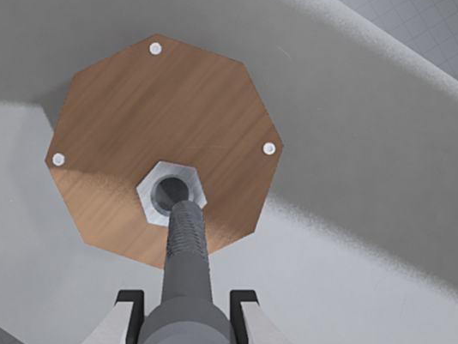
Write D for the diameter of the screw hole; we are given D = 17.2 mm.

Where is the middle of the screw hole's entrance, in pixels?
(171, 195)

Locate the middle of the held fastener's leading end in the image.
(186, 216)

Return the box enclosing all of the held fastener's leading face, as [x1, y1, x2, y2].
[170, 200, 202, 232]

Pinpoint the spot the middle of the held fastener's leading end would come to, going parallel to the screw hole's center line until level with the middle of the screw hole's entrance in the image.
(186, 205)

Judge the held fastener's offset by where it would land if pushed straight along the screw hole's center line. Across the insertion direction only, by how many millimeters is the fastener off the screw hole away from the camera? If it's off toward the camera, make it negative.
+4.4 mm

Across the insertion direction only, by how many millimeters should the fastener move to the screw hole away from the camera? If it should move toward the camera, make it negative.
-4.4 mm

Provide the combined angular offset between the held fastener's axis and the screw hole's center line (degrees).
0°
